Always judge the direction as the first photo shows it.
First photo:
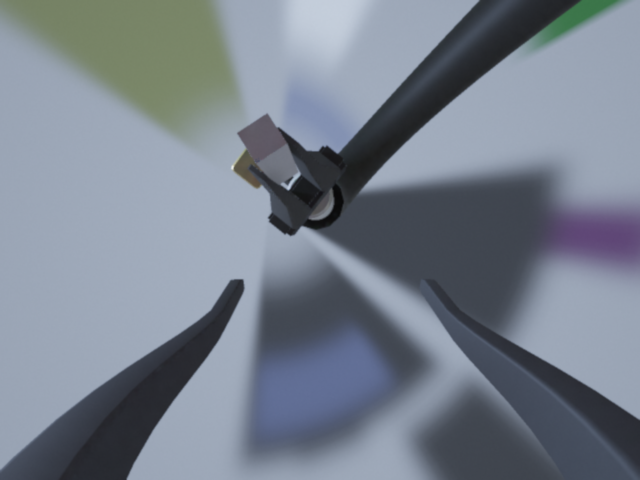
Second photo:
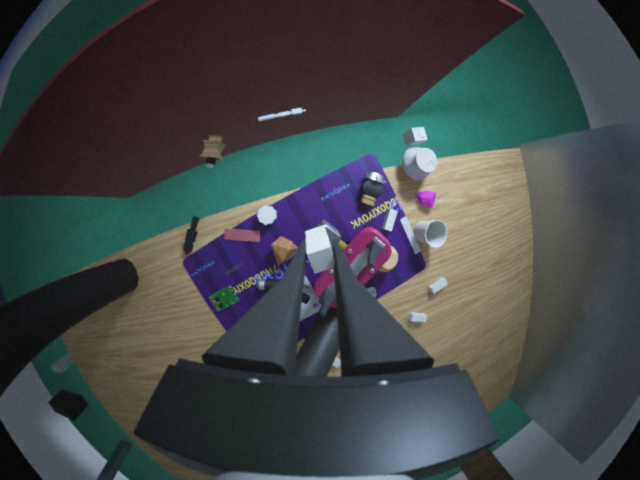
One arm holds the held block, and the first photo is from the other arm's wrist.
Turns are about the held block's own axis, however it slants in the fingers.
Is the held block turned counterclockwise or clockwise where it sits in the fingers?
clockwise
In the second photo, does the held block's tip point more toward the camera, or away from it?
away
